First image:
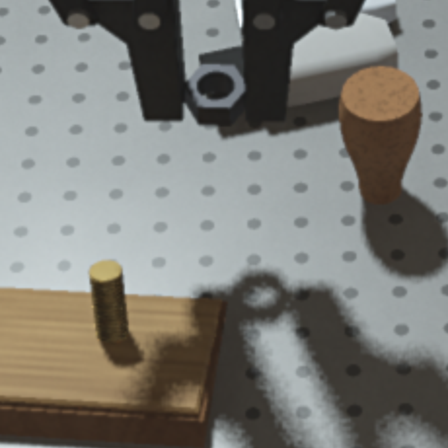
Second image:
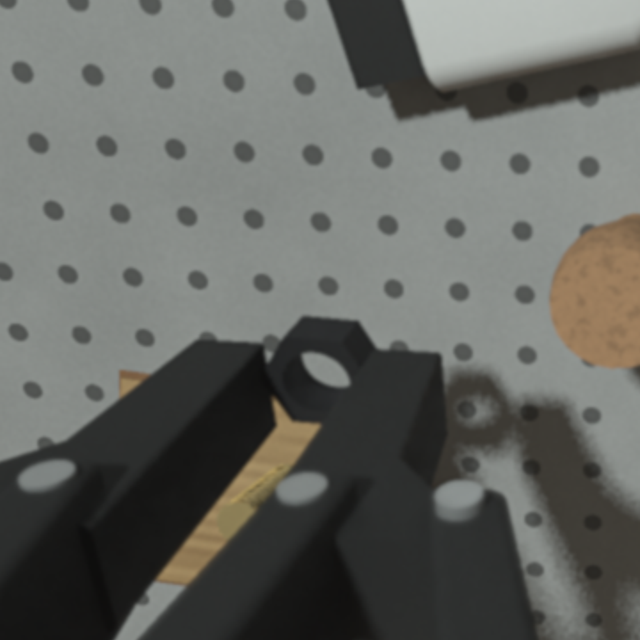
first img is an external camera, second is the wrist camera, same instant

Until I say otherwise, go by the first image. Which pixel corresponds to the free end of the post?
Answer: [105, 270]
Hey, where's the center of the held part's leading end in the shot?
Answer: [216, 105]
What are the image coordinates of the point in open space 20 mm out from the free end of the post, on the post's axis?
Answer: [97, 198]
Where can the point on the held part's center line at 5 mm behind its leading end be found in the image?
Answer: [216, 91]
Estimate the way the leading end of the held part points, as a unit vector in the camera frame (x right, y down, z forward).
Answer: [0.03, 0.53, 0.85]
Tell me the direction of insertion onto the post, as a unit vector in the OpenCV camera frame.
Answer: [0.04, 0.73, 0.69]
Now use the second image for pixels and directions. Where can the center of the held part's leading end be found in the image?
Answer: [334, 358]
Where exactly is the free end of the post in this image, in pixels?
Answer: [239, 524]
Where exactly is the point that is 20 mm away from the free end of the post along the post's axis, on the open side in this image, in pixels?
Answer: [171, 579]
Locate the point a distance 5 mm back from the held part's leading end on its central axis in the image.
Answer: [321, 376]
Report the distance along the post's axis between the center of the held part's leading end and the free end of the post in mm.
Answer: 21 mm
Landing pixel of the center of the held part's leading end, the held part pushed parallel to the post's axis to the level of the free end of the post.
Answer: [385, 329]
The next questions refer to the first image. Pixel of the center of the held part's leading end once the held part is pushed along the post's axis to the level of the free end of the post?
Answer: [220, 177]
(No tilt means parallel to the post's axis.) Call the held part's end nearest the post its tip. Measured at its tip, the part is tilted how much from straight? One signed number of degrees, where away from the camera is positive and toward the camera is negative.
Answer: +14°
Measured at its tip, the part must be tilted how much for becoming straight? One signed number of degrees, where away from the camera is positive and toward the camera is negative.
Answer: -14°
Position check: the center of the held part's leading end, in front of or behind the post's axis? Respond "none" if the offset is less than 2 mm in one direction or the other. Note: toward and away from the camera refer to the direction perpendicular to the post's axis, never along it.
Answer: Behind
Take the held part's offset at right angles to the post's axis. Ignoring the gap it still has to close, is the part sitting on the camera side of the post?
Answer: No
